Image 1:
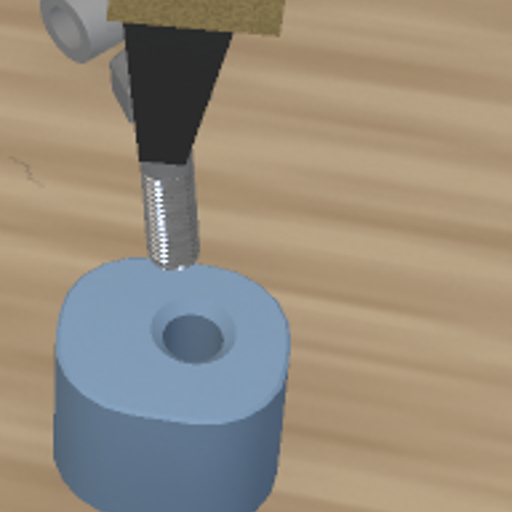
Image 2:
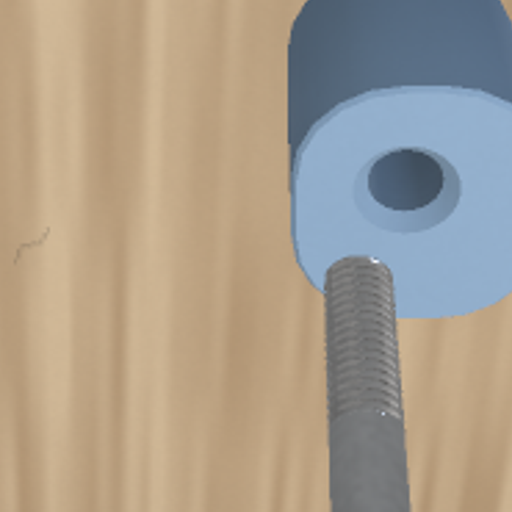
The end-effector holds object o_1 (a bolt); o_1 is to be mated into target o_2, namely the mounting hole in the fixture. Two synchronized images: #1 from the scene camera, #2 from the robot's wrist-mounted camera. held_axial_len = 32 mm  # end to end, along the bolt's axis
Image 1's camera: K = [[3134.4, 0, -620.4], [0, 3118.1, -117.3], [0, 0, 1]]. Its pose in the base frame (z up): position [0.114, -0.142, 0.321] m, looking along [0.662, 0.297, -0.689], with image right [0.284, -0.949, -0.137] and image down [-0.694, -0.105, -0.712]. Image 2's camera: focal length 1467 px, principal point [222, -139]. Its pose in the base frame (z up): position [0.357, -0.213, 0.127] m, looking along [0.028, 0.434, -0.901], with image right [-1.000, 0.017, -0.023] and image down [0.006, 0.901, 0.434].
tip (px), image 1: [173, 252]
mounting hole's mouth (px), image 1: [193, 330]
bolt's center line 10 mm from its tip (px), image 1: [169, 195]
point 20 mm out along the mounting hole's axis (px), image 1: [201, 221]
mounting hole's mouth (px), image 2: [406, 190]
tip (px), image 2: [358, 278]
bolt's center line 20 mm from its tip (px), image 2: [369, 483]
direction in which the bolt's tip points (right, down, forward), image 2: [0.04, -0.51, 0.86]
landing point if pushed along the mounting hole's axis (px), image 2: [353, 217]
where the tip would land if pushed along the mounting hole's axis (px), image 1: [171, 295]

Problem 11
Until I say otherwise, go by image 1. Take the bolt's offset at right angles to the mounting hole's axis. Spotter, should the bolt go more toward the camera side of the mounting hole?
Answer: Yes

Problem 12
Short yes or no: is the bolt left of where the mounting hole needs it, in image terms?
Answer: Yes

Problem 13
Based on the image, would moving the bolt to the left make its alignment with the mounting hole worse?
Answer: Yes

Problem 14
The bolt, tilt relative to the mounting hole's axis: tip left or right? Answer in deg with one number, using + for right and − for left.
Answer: 5

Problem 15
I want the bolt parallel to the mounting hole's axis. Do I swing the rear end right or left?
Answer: right

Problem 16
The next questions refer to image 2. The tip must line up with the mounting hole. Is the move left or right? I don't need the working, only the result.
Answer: right
